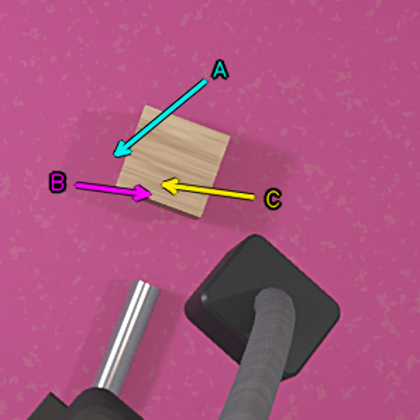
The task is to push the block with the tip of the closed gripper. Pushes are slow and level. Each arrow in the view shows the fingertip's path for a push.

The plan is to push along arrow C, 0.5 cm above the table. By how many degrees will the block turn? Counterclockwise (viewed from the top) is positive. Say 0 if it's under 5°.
-28
